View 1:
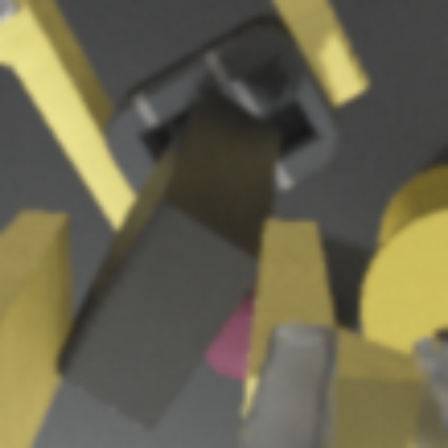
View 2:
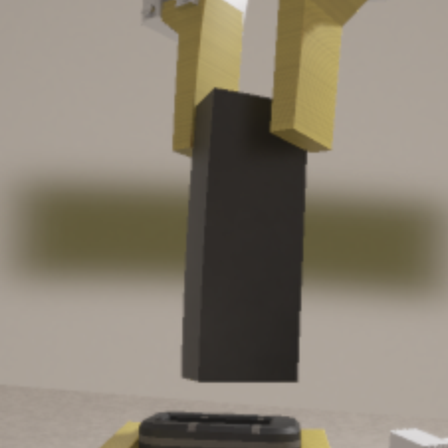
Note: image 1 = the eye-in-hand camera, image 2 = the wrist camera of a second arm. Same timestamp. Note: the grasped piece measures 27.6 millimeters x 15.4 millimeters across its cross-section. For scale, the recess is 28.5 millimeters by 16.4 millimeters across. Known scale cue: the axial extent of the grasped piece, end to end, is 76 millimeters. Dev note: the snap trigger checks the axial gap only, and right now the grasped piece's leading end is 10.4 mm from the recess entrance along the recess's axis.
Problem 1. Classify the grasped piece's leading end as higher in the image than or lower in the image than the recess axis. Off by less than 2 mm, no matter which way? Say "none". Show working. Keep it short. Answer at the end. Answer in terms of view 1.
Tip at [204, 169], recess at [230, 135]
Gap along the axis ≈ 10.4 mm
Pushed straight in, it lands at [208, 155]
Its miss has a component of 20.6 px toward the bottom of the picture
Scale that way ≈ 5.19 px/mm
Offset = 20.6 / 5.19 = 4.0 mm
Answer: lower
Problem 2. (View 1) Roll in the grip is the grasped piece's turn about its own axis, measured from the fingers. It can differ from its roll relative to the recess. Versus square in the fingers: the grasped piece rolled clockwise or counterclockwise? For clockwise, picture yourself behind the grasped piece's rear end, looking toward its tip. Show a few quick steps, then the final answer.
Across its tip, its midline runs from [168, 146] to [240, 192]
Square in the fingers, that would run from [161, 168] to [246, 170]
So it's rolled about 32° clockwise
Answer: clockwise
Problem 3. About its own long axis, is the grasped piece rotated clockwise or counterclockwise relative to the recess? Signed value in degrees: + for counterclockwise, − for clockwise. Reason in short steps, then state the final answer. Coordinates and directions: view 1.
Across its tip, its midline runs from [168, 146] to [240, 192]
Matched to the recess, that would run from [182, 133] to [226, 205]
So it's rolled about 26° counterclockwise
Answer: +26
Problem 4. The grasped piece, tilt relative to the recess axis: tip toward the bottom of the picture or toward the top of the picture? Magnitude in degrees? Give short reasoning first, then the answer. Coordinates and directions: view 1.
Tip at [204, 169]
50 mm back along its center line: [176, 255]
If it were straight, that would be at [176, 255]
The difference has a component of 0.0 px toward the top of the picture
At about 6.61 px/mm, that's 0.0 / 6.61 = 0.0 mm
Its rear end leans asin(0.0 / 50) = 0° that way
Answer: 0 degrees
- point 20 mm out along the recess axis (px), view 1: [223, 161]
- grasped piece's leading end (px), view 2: [238, 380]
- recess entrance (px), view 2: [216, 418]
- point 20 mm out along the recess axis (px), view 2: [218, 343]
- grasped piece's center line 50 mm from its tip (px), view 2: [246, 194]
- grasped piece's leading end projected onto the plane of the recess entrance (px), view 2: [237, 418]
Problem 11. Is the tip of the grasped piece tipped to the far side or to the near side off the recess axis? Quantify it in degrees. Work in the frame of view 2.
0 degrees
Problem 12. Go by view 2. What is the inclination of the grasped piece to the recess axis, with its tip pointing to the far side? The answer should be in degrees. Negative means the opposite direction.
0
